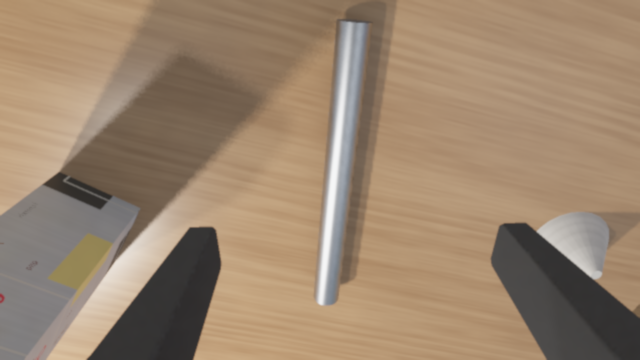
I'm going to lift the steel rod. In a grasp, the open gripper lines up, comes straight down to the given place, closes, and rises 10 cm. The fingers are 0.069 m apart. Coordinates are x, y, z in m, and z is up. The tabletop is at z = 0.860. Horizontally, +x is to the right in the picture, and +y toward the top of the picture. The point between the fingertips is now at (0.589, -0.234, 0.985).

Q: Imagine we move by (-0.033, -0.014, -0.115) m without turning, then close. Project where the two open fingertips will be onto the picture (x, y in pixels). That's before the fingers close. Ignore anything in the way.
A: (207, 134) and (336, 133)

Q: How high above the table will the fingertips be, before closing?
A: 0.010 m

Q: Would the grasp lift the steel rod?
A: No.
